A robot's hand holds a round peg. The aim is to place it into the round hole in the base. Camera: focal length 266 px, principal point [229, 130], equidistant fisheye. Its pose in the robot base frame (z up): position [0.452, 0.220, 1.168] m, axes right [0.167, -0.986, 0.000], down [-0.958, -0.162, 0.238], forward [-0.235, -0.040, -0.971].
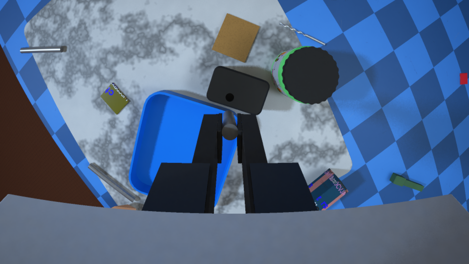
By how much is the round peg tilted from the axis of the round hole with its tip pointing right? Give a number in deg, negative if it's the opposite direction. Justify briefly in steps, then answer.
Tip at [228, 115]
50 mm back along its center line: [229, 124]
If it were straight, that would be at [228, 130]
The difference has a component of 1.3 px right
At about 1.66 px/mm, that's 1.3 / 1.66 = 0.8 mm
Its tail end leans asin(0.8 / 50) = 1° that way, so its tip points left
So: -1
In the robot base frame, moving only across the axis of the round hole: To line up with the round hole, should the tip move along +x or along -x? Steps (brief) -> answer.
Move right ≈ 1.1 mm, along [0.17, -0.99, 0.00]
Move toward the bottom of the picture ≈ -7.8 mm, along [-0.99, -0.17, 0.00]
x: 1.1 × 0.17 + -7.8 × -0.99 = 7.9 mm
So: +x
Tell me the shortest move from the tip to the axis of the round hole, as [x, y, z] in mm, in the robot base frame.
[7.9, 0.2, 0.0]
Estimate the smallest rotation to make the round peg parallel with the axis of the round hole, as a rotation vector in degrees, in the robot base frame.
[0, -4, 0]
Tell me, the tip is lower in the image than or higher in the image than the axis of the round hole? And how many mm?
7.8 mm lower
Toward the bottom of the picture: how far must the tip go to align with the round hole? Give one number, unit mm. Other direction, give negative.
-7.8
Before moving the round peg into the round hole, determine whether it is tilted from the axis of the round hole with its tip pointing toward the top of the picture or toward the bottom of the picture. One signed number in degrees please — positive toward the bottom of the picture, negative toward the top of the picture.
4
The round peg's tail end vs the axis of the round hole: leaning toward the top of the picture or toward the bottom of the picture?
Up
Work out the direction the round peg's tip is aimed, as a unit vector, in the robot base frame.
[-0.08, 0.00, -1.00]
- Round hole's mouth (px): [229, 97]
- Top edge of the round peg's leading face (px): [228, 110]
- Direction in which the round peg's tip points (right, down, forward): [-0.02, -0.17, 0.99]
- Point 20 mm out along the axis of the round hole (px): [229, 99]
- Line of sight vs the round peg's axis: 6°
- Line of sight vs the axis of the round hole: 7°
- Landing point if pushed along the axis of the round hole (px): [228, 105]
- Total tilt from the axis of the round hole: 4°
